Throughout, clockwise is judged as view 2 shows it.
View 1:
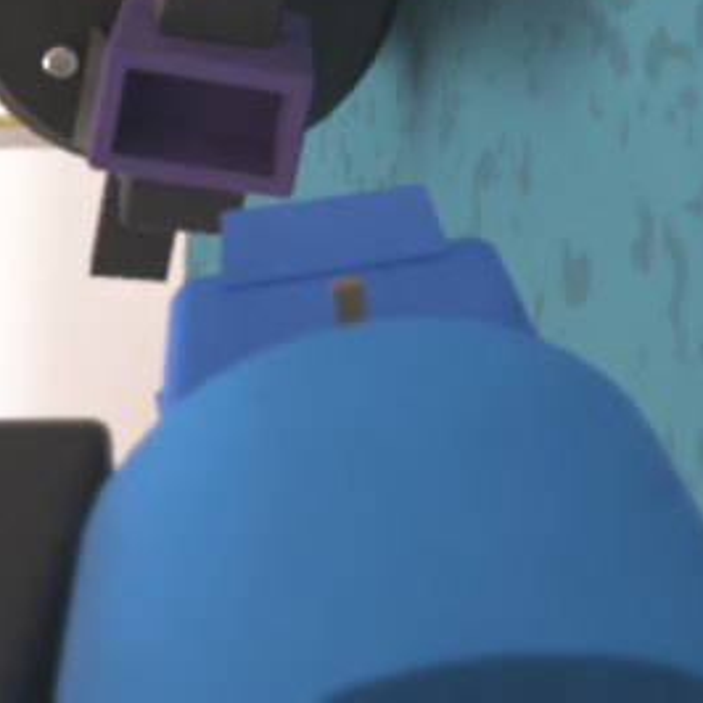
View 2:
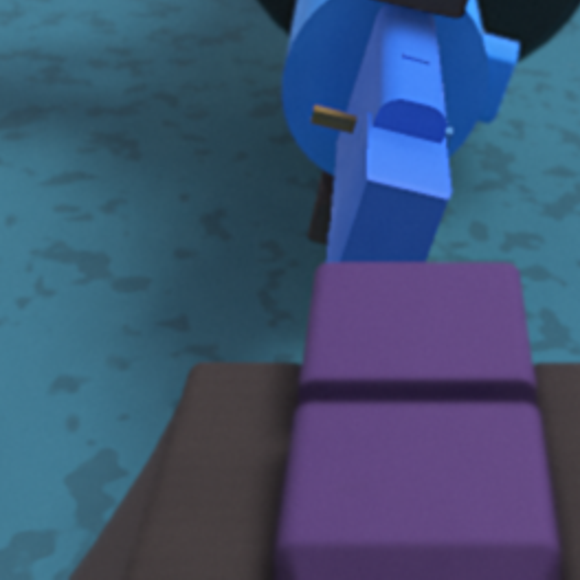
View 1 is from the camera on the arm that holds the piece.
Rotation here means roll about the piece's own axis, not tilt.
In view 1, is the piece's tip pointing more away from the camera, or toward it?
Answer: away

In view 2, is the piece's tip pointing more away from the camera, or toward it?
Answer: toward

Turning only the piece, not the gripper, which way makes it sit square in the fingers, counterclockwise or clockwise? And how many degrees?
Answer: counterclockwise, 5°
